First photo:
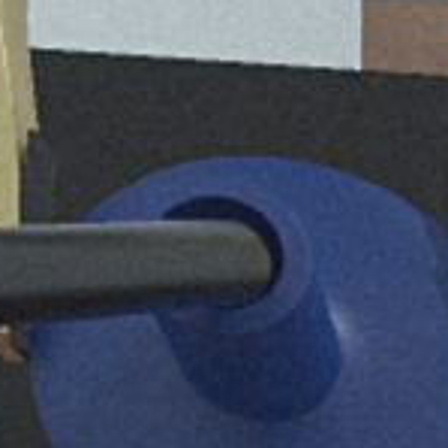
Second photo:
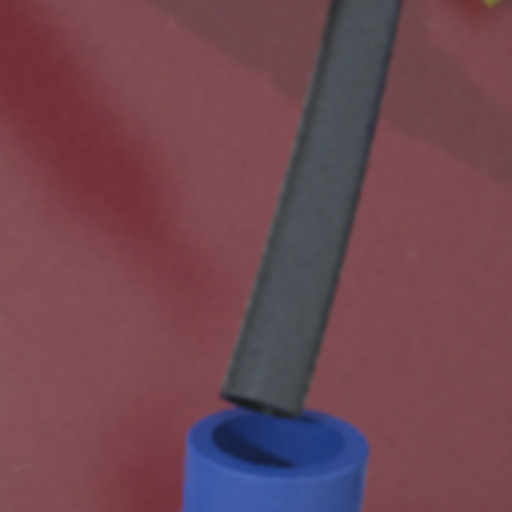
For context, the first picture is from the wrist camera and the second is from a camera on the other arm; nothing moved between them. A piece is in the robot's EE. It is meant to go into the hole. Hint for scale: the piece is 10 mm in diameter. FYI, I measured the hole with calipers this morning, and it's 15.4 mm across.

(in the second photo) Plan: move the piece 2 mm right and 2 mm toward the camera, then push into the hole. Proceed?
Not yet. Swing the piece's rear end 12° left and 31° toward the camera, pivoting on its tip. Then make that move, and slide it straight in.
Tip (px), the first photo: [229, 261]
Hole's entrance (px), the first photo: [215, 251]
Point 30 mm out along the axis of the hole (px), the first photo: [169, 137]
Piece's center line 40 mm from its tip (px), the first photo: [41, 274]
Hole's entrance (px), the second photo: [278, 438]
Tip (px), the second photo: [259, 407]
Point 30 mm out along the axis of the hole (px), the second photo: [295, 177]
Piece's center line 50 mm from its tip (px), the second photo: [356, 44]
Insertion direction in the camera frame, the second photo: [-0.02, 0.99, 0.12]
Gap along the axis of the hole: 3 mm
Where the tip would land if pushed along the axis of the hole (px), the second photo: [257, 430]
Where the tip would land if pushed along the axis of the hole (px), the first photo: [232, 271]
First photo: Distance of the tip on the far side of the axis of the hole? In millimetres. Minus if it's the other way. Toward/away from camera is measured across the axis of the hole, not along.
-3
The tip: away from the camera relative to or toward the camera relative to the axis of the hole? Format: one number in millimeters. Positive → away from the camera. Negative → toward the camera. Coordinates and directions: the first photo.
-3
